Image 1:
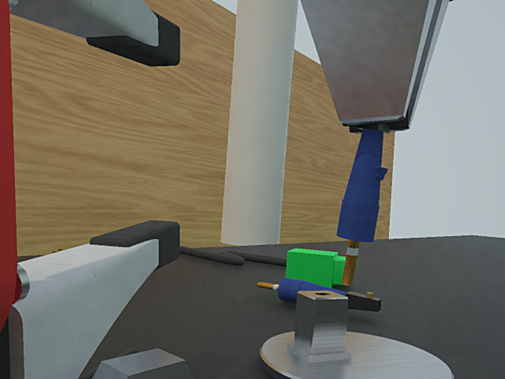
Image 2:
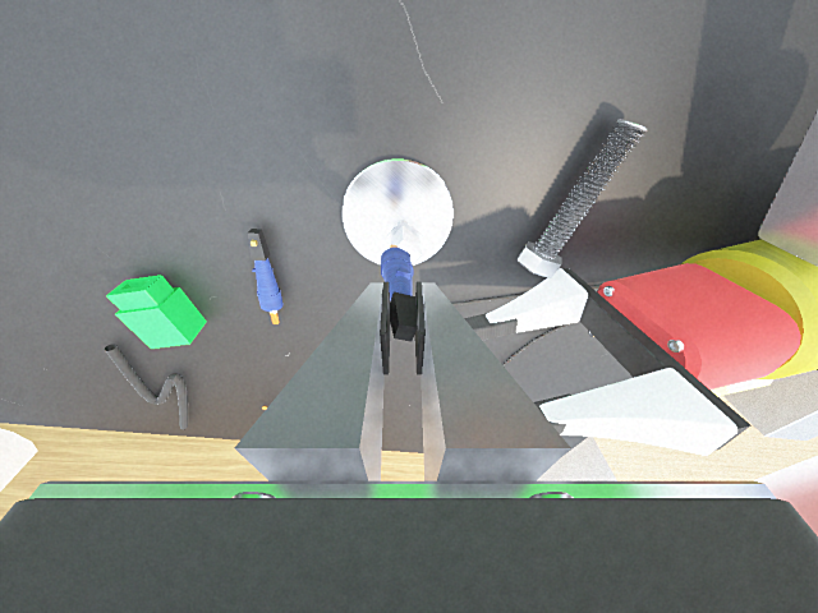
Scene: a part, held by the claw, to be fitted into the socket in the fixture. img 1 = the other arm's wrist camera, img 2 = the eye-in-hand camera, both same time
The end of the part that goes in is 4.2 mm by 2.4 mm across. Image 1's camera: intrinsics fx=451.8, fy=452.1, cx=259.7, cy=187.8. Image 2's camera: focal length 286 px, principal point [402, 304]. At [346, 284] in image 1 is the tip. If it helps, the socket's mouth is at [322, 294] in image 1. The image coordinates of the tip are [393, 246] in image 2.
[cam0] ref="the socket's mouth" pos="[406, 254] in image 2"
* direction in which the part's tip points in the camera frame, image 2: [-0.08, -0.54, 0.84]
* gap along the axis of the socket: 2.8 mm
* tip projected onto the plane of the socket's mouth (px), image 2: [393, 243]
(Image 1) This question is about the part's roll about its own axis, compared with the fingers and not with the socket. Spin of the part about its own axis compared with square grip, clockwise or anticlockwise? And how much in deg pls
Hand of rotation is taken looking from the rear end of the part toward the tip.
Can't tell exactly from this view: somewhere between 45° clockwise and 12° clockwise. I'd look again from closer, or from another side.
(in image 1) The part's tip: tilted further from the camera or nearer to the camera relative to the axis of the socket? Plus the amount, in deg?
further, 4°
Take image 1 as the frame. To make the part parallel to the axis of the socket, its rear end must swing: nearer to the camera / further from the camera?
further
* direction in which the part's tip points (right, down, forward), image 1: [-0.16, 0.99, 0.05]
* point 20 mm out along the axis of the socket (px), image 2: [408, 279]
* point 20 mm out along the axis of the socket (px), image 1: [326, 225]
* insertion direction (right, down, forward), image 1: [-0.07, 1.00, -0.04]
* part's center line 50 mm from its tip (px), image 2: [402, 310]
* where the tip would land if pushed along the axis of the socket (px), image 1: [346, 293]
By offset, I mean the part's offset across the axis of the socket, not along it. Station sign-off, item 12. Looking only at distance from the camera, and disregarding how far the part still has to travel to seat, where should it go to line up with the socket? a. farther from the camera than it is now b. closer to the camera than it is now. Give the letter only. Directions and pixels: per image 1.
b
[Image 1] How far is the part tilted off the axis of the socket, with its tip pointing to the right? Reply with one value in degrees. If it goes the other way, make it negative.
-6
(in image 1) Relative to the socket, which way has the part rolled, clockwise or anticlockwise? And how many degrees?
Hard to tell from this view: somewhere between 17° anticlockwise and 50° anticlockwise. I'd look again from closer, or from another side.
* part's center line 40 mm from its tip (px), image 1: [369, 152]
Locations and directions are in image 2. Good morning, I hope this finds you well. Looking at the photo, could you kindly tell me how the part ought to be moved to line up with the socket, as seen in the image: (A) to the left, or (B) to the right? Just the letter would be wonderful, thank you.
B
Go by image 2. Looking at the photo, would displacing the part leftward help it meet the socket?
No
